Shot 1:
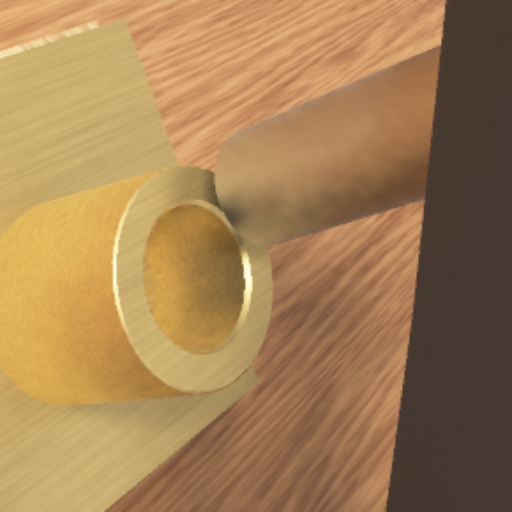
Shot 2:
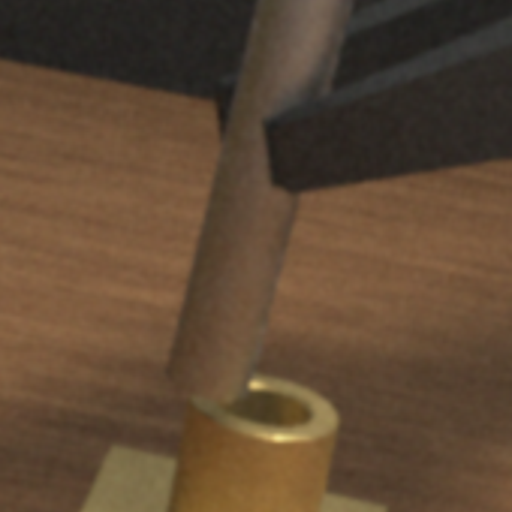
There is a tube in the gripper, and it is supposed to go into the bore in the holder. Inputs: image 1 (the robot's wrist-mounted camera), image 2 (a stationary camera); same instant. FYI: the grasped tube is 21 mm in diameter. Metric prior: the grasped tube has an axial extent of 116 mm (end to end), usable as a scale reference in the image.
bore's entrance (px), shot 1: [199, 274]
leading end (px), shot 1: [260, 186]
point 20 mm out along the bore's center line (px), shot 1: [286, 258]
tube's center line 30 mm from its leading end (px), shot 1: [383, 141]
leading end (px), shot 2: [207, 378]
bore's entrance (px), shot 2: [264, 404]
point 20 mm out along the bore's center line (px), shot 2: [279, 328]
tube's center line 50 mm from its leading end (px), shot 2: [256, 192]
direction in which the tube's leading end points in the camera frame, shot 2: [-0.23, 0.94, 0.25]
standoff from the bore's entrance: 7.1 mm
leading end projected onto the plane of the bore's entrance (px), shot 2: [202, 406]
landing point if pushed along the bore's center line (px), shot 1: [231, 193]
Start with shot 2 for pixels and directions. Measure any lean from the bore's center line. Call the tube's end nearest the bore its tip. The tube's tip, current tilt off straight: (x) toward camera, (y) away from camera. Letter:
y
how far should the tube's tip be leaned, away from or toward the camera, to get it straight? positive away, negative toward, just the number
-5.2°
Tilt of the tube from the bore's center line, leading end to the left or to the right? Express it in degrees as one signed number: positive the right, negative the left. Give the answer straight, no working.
-3.4
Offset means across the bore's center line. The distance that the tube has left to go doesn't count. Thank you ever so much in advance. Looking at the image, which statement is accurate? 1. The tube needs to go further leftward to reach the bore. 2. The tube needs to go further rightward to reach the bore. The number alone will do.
2
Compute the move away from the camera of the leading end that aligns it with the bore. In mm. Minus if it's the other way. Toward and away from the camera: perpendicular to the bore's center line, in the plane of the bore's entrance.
8.7
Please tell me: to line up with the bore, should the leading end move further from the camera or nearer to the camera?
further
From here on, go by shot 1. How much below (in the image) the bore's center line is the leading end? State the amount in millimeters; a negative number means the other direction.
-12.5
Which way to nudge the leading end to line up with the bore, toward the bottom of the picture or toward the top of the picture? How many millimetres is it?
down, 12.5 mm
